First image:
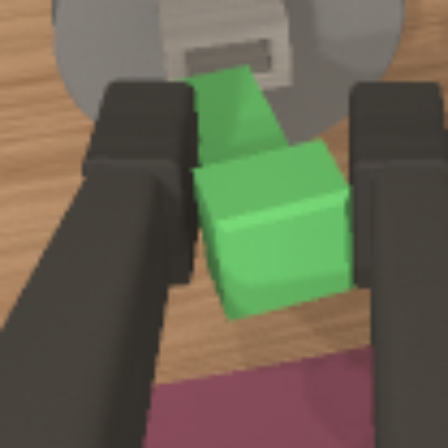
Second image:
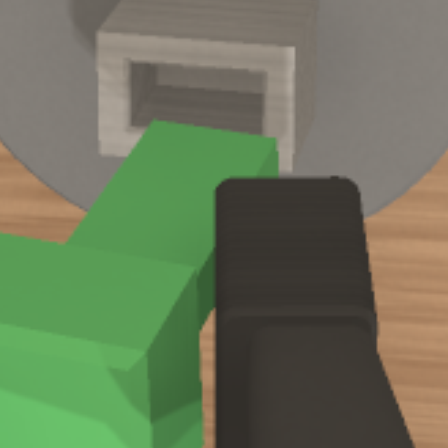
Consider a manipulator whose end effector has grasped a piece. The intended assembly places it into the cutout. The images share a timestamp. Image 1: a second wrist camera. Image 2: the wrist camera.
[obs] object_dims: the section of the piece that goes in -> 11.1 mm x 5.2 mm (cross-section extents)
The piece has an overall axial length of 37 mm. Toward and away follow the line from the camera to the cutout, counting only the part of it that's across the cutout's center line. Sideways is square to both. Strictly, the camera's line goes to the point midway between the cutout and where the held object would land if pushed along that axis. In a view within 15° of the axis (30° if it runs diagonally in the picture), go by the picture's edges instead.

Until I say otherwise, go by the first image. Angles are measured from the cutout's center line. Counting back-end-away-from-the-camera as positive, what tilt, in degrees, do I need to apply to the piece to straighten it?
7 degrees

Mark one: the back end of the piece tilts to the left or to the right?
right

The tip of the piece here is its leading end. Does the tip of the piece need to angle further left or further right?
Further right

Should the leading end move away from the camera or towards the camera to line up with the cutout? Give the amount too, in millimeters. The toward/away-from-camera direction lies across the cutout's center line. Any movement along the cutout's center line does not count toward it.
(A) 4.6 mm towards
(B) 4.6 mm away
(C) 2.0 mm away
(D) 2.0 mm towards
C
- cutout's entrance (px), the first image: (228, 63)
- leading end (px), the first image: (210, 88)
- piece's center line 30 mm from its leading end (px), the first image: (272, 225)
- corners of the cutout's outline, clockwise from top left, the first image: (184, 52), (269, 40), (271, 73), (188, 84)
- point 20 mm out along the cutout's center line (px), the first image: (250, 160)
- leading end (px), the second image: (215, 155)
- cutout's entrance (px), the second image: (194, 102)
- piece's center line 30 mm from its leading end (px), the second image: (79, 371)
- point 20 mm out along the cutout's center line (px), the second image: (138, 200)
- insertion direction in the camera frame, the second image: [0.21, -0.31, 0.93]
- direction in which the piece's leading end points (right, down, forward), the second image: [0.33, -0.41, 0.85]
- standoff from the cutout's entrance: 6.9 mm
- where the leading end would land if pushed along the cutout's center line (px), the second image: (232, 123)
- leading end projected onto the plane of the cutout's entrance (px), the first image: (204, 57)
